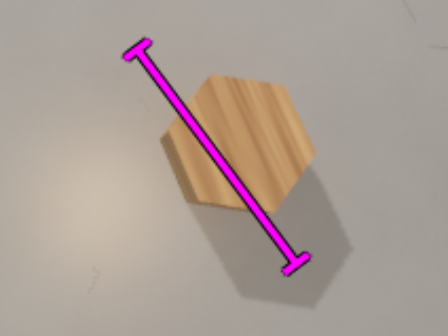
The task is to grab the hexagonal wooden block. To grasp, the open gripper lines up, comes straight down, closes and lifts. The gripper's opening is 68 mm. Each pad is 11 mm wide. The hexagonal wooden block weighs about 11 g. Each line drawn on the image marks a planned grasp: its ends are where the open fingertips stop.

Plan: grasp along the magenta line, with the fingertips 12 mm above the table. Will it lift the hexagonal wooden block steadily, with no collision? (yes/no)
yes
